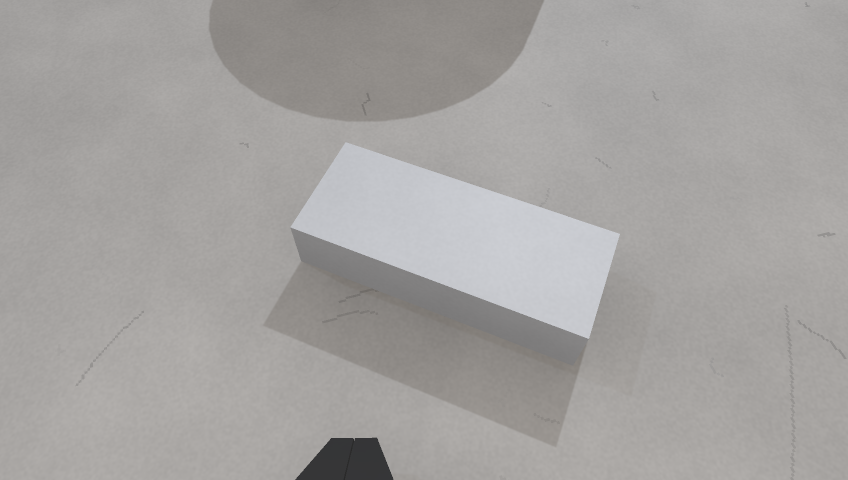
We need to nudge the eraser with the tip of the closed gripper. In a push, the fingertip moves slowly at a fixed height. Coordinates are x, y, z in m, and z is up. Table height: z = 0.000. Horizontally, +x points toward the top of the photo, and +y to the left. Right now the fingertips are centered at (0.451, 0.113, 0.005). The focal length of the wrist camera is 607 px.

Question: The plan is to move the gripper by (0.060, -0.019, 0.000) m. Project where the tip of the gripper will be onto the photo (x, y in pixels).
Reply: (460, 170)

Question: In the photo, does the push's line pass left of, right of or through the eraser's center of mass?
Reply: Left of it

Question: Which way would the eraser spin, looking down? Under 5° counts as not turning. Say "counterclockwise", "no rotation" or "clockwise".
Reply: clockwise

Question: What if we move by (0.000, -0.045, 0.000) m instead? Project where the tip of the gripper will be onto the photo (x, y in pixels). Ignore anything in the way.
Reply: (633, 463)
